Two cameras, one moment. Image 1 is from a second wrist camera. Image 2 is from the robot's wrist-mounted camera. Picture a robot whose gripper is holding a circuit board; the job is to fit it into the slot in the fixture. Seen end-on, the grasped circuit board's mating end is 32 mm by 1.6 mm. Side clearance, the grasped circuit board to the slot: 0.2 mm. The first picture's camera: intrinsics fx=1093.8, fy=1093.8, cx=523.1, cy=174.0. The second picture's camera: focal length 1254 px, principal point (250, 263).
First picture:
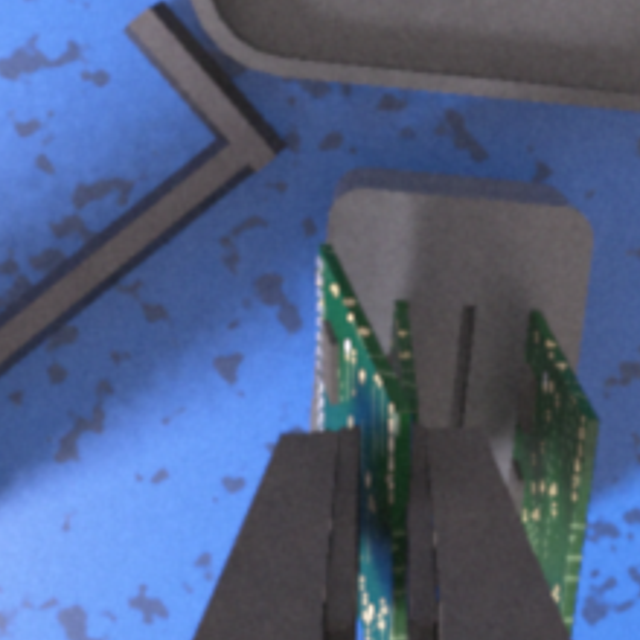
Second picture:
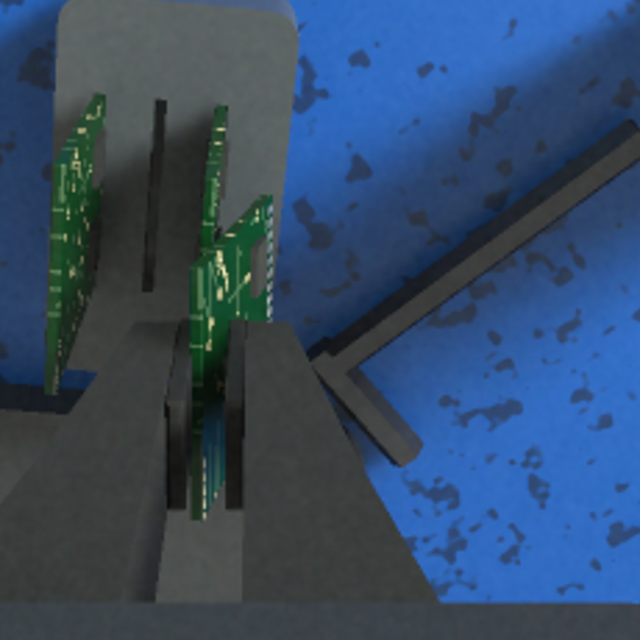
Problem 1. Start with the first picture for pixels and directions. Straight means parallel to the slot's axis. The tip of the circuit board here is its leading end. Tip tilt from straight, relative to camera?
6° toward the camera.

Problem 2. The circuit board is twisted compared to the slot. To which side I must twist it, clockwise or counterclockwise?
Clockwise

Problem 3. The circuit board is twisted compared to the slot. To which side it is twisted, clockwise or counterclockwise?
Counterclockwise

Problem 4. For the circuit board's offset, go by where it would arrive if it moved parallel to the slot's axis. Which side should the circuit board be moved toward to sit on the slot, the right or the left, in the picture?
right

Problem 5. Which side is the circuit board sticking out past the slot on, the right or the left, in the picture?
left

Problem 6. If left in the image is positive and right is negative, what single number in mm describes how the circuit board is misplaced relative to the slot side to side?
+17.4 mm

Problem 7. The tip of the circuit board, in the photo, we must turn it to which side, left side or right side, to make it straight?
right

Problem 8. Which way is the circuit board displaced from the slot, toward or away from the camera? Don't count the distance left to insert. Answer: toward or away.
toward

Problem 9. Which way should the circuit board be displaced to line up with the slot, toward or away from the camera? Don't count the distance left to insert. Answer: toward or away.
away

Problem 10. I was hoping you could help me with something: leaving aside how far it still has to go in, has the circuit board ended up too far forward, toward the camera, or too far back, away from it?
forward
